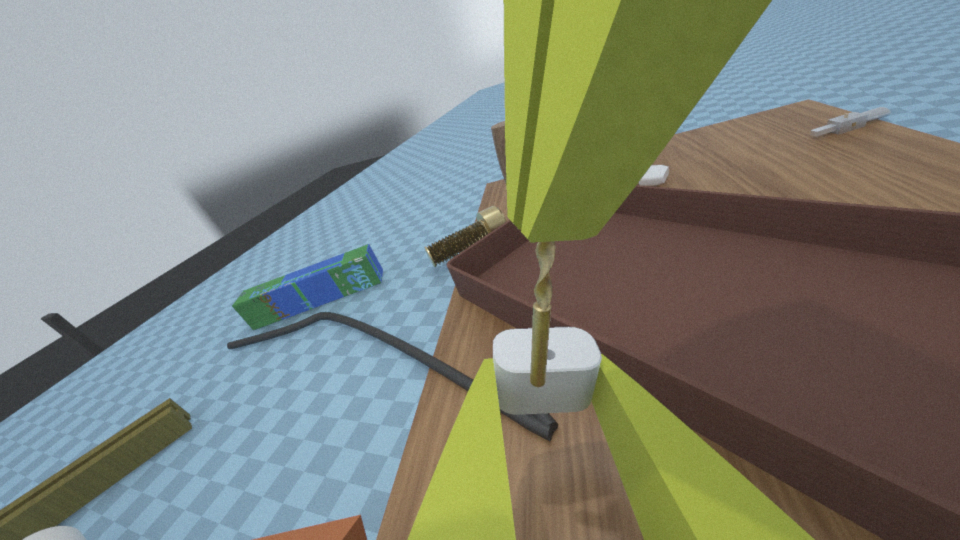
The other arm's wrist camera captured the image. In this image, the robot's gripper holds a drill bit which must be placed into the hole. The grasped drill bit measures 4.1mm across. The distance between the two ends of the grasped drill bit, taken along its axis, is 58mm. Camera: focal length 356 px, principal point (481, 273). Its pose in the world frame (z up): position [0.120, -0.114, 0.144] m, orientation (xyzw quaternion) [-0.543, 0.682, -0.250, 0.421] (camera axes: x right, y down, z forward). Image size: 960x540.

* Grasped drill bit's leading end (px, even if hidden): (537, 382)
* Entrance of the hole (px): (547, 354)
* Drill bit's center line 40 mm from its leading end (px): (545, 251)
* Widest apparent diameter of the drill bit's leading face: 12 px
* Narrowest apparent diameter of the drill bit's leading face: 10 px
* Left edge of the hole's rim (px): (540, 353)
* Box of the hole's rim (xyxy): [540, 349, 555, 359]
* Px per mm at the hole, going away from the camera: 2.4
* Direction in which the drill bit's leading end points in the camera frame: [0.05, 0.83, 0.55]
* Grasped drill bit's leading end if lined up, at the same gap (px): (548, 353)
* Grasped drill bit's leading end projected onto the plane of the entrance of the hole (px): (537, 383)
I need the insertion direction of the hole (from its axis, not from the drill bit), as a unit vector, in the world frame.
[0.00, 0.29, -0.96]
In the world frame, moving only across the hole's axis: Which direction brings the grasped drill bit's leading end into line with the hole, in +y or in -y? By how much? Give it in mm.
-y, 5 mm
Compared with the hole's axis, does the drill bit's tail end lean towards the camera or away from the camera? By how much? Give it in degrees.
Towards, 2°
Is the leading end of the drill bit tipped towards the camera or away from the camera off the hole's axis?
Away
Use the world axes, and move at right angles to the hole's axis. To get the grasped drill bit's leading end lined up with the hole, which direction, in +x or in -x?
+x
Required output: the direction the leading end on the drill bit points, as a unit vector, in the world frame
[0.02, 0.26, -0.97]
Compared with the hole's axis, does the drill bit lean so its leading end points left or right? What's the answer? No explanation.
Right
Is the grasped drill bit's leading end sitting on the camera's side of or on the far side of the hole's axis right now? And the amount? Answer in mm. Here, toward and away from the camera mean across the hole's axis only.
Camera's side, 11 mm
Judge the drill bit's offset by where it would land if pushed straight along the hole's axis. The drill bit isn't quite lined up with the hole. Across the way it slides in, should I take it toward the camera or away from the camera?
away
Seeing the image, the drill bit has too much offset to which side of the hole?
The left
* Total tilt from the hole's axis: 3°
